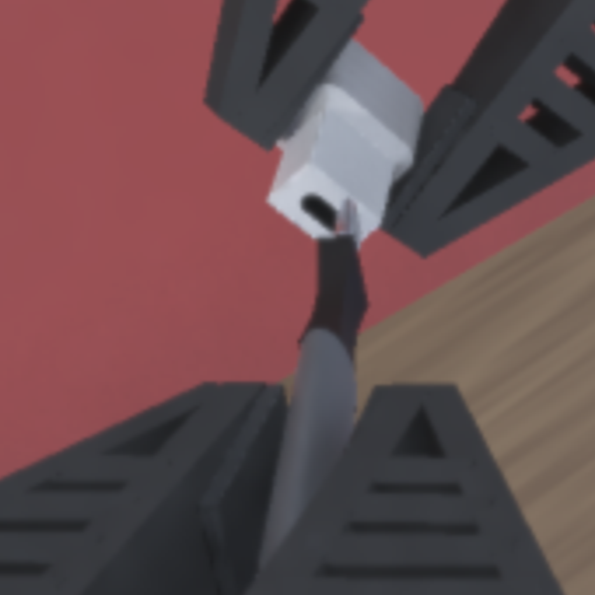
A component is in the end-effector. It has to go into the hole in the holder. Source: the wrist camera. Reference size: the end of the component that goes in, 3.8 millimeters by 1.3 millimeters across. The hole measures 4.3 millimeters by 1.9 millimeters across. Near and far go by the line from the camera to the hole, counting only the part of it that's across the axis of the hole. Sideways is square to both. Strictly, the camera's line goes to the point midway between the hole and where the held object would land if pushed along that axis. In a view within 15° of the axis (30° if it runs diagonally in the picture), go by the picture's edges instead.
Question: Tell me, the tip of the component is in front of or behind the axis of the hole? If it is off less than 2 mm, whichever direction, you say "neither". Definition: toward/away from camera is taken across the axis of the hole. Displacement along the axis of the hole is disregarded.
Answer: in front
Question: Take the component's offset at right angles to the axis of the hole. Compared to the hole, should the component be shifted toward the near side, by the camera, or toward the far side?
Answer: Toward the far side, 6.5 mm.
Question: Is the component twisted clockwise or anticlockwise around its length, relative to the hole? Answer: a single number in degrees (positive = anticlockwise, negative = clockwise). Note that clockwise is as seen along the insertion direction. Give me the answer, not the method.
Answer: -39
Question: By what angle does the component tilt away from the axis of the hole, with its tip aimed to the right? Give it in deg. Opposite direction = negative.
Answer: -3
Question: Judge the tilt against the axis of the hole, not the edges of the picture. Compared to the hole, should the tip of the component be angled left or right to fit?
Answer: Right.
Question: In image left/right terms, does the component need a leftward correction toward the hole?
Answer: Yes
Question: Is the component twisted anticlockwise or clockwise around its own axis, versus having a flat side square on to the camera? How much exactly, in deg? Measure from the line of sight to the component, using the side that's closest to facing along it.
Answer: anticlockwise, 17°
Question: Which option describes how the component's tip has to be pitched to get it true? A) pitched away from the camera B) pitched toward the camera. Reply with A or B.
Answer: B
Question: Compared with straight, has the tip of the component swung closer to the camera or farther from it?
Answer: farther
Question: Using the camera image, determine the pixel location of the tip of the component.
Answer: (350, 218)
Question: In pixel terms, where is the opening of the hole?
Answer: (324, 213)
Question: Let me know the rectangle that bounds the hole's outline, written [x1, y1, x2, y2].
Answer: [302, 195, 345, 231]
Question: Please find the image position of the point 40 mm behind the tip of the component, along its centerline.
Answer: (314, 477)
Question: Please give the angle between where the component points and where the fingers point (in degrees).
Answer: 10°
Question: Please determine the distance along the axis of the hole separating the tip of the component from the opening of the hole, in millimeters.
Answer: 9.8 mm
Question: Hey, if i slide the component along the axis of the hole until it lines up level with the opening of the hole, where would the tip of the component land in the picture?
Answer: (365, 161)
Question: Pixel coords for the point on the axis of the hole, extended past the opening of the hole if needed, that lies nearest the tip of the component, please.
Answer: (307, 271)
